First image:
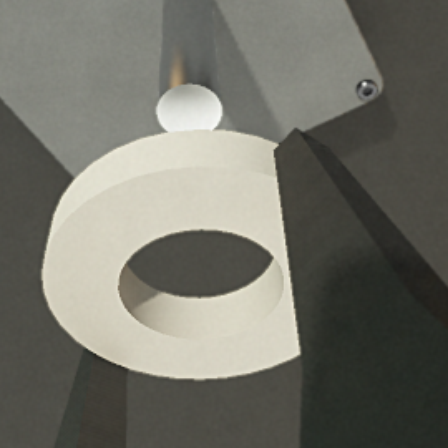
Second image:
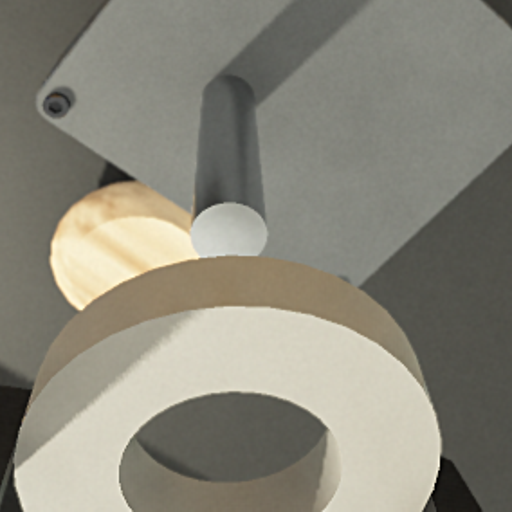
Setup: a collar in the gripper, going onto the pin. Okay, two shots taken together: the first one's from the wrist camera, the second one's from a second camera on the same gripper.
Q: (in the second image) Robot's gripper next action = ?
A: It's lined up and straight, so slide it straight on.

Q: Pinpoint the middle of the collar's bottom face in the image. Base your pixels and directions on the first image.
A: (199,247)

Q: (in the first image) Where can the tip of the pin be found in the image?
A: (189,111)

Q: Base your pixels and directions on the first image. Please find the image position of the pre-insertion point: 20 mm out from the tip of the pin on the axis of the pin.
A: (190,173)

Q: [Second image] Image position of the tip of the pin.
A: (228,235)

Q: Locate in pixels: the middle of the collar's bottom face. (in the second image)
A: (231,412)

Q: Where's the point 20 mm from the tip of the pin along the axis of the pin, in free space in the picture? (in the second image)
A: (229,317)

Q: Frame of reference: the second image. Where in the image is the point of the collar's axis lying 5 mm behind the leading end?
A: (231,448)

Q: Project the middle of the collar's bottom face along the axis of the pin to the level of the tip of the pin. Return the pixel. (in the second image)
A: (229,228)

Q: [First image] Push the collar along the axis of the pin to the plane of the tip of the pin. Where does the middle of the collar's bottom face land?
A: (195,114)

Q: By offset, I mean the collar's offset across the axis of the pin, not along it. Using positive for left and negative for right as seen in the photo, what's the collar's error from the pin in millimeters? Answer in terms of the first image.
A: -1.3 mm

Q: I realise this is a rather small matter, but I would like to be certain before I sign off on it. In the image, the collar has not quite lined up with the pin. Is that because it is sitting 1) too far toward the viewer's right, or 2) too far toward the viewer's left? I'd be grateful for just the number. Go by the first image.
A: 1
